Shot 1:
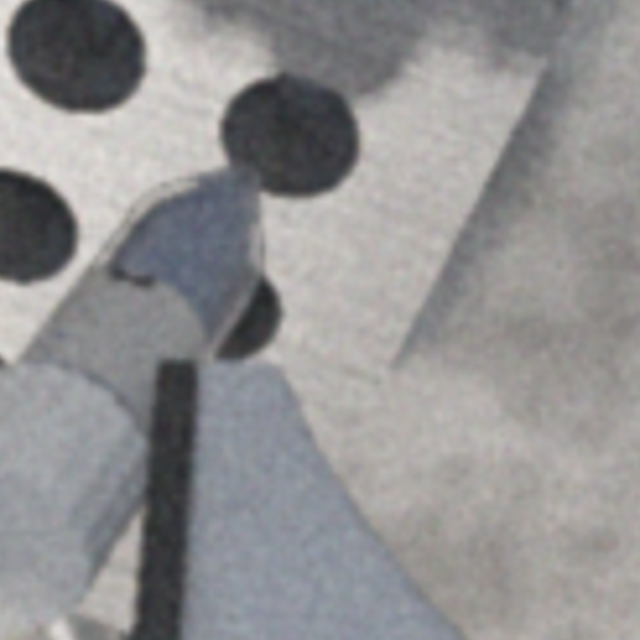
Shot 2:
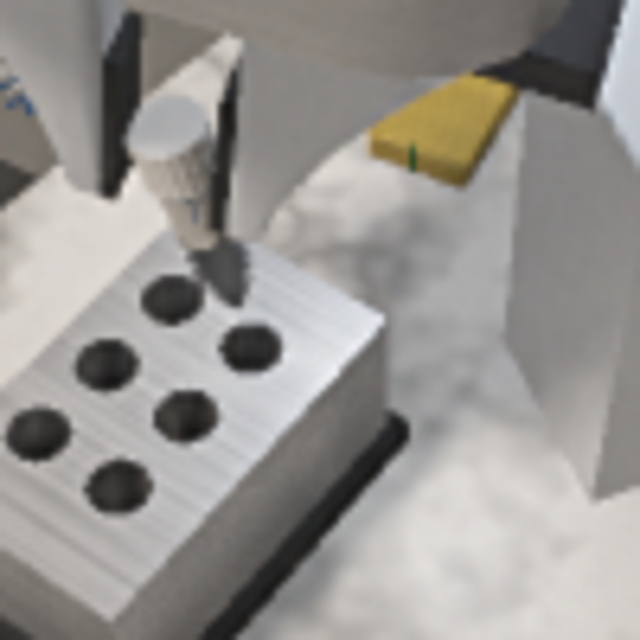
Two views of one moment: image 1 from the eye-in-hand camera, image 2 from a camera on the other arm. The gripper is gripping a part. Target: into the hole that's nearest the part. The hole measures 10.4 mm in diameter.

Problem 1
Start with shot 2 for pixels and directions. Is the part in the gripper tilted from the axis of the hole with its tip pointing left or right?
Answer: Right
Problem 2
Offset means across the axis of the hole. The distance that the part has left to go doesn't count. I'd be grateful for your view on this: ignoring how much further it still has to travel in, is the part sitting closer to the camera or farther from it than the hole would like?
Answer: farther
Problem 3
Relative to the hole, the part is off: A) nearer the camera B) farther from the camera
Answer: B
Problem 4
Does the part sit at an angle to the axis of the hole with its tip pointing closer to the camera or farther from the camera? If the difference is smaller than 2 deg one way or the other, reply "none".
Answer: Closer
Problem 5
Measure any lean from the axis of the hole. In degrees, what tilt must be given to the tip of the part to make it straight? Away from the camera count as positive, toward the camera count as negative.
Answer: +3°
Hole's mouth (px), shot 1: (290, 138)
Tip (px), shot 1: (243, 177)
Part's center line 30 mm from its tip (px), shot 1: (58, 443)
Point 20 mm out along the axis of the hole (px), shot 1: (244, 294)
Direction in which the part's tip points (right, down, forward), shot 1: [0.30, -0.54, 0.79]
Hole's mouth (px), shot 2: (251, 348)
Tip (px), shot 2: (238, 305)
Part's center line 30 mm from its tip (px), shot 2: (184, 172)
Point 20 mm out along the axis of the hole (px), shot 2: (242, 268)
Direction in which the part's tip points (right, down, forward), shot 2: [0.17, 0.50, 0.85]
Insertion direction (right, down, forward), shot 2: [-0.02, 0.48, 0.88]
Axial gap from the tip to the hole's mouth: 8.3 mm
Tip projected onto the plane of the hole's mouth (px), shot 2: (242, 337)
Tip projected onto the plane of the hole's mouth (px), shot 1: (262, 117)
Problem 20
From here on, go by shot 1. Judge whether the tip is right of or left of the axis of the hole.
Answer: Left
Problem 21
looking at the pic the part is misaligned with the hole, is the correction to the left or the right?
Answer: to the right
